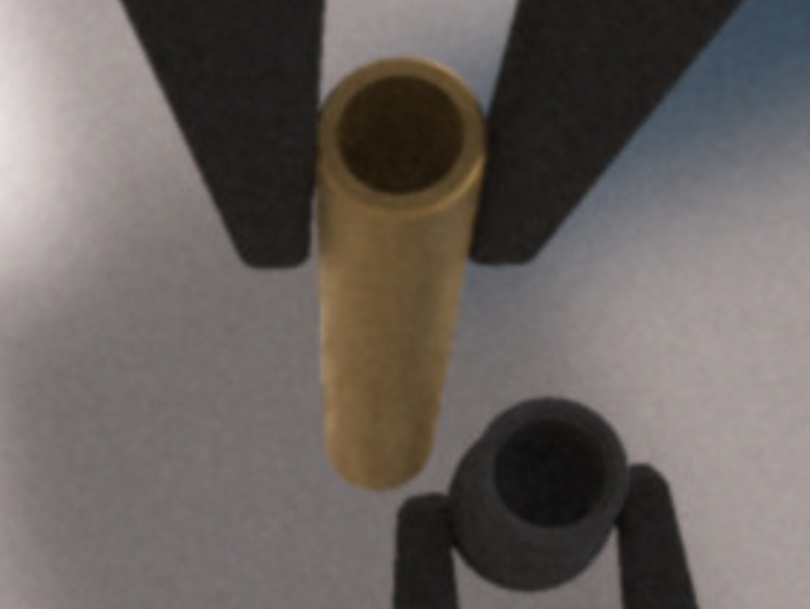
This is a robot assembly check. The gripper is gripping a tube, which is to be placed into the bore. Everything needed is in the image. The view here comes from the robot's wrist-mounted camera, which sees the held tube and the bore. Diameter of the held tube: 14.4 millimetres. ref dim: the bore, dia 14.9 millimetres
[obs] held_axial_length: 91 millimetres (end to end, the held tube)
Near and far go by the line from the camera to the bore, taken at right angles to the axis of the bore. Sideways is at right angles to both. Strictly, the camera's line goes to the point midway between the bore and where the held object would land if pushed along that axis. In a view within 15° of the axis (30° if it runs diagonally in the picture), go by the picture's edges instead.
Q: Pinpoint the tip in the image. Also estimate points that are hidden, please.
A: [379, 438]
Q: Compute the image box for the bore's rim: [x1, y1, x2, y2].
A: [494, 417, 607, 525]
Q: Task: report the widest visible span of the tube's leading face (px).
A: 108 px
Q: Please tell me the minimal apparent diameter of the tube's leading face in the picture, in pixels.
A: 104 px
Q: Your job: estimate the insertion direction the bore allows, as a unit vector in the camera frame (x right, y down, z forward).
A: [0.03, 0.17, 0.98]
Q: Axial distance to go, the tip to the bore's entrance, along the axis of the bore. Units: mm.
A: 0.8 mm
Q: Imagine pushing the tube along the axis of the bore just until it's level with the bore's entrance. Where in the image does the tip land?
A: [378, 440]
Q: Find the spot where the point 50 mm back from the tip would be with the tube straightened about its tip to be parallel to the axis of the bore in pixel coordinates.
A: [408, 304]
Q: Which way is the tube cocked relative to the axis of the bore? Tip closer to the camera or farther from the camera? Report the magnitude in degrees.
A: Farther, 1°
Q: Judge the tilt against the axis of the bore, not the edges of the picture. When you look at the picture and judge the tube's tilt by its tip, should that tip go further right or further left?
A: The tip should go further left.
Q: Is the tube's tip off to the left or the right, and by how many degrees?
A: The right, 2°
